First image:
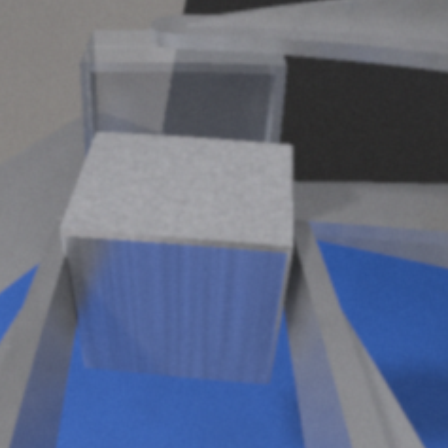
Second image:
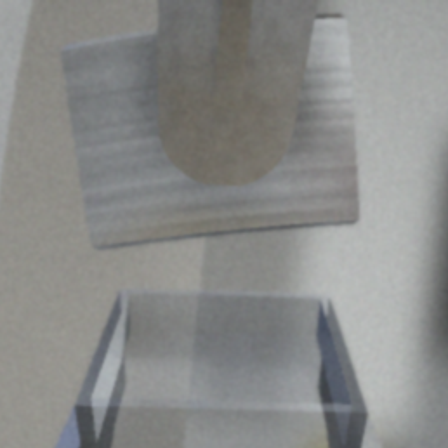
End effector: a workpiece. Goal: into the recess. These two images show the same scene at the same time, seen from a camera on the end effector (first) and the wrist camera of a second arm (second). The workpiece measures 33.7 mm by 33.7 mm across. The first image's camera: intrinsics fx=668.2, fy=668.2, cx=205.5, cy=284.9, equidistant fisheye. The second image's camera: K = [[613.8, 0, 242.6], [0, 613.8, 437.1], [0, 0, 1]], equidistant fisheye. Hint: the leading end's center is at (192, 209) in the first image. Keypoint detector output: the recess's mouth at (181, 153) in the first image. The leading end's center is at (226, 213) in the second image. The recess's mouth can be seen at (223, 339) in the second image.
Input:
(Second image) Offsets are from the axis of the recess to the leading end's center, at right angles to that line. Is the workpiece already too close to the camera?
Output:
Yes
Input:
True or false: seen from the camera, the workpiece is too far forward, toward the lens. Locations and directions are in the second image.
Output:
True
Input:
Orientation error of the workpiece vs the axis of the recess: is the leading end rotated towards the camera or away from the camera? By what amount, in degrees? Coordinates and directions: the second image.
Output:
towards, 6 degrees
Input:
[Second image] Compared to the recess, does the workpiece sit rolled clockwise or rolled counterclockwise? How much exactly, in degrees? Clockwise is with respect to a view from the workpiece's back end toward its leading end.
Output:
0 degrees
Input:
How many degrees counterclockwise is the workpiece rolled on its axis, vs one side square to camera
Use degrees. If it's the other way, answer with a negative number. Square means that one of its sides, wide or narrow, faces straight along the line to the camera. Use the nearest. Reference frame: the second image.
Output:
-2
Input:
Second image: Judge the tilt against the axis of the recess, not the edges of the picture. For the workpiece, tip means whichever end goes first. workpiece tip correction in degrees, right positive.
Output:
-8
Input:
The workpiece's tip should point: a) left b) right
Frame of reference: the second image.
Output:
a
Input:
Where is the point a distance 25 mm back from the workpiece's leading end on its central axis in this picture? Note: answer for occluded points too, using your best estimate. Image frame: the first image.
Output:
(176, 309)
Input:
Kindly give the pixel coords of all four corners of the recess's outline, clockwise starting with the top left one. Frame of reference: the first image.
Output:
(90, 71), (275, 74), (262, 227), (99, 225)
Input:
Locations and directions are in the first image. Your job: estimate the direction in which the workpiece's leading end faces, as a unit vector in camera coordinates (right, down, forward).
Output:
[0.09, -0.72, 0.68]
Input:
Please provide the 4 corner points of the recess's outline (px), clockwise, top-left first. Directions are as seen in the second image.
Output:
(128, 293), (320, 298), (351, 404), (91, 398)
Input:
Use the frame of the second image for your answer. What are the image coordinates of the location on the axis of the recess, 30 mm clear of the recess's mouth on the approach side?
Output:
(228, 163)
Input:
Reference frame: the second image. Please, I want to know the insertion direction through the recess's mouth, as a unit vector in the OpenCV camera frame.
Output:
[-0.04, 0.80, 0.60]
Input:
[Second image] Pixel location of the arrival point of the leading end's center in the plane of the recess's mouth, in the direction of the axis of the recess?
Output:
(222, 345)
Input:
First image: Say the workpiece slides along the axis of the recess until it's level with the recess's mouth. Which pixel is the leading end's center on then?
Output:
(191, 153)
